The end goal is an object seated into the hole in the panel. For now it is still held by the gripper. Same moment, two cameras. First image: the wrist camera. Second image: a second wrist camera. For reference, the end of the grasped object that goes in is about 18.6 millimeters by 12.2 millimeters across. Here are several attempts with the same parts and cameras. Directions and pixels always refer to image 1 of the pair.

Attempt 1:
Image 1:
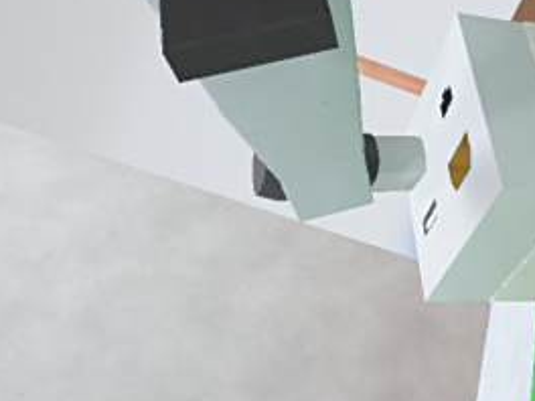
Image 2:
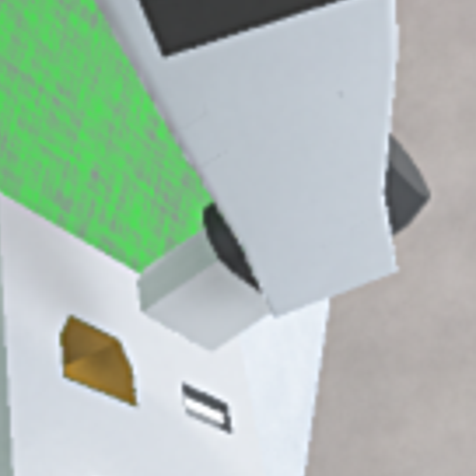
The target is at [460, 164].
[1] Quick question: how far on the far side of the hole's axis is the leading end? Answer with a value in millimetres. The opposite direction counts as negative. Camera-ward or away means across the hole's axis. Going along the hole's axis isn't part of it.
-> -2
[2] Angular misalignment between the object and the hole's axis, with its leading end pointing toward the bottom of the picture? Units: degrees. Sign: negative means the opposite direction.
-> -3
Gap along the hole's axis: 17 mm

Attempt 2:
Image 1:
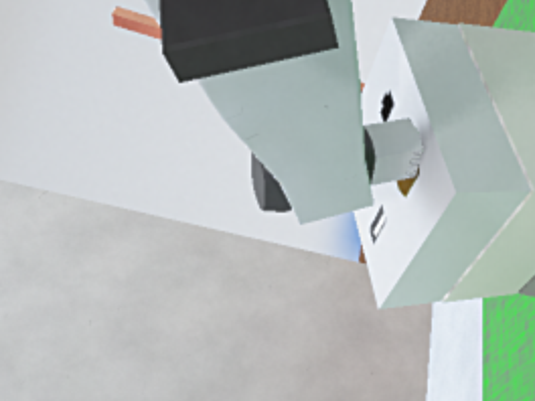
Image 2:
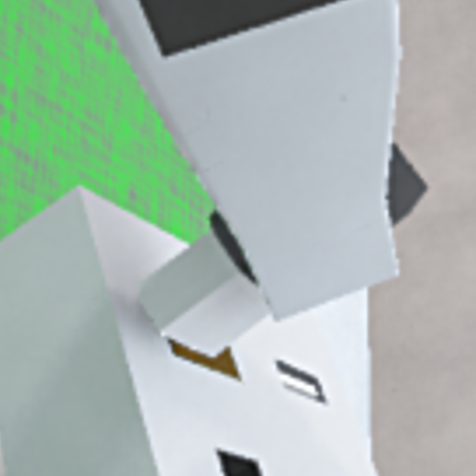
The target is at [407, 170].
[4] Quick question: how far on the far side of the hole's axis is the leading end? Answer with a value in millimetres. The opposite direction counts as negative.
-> -8
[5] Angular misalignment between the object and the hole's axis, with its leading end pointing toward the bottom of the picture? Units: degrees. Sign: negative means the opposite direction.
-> -10
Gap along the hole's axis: 2 mm

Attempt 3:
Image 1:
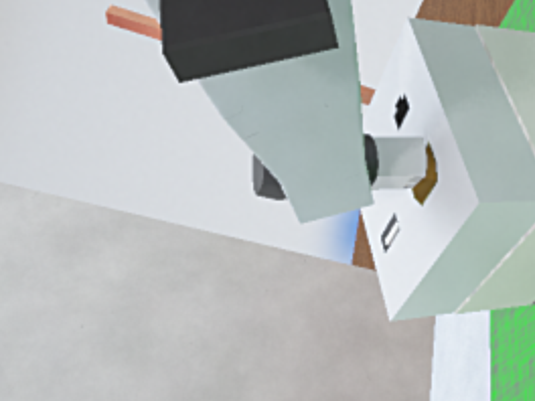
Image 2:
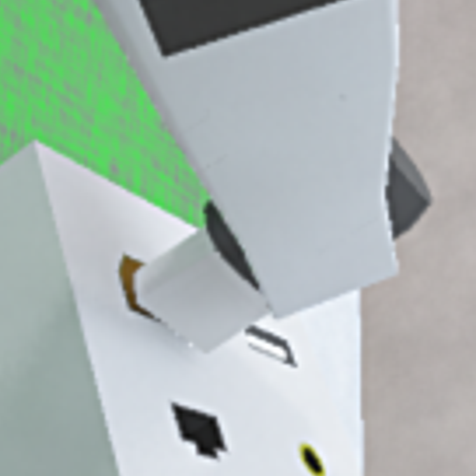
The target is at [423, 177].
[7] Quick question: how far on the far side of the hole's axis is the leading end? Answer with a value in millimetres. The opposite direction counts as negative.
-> 2
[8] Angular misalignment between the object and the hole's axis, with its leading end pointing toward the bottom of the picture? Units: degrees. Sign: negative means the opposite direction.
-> -1
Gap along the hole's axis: 2 mm
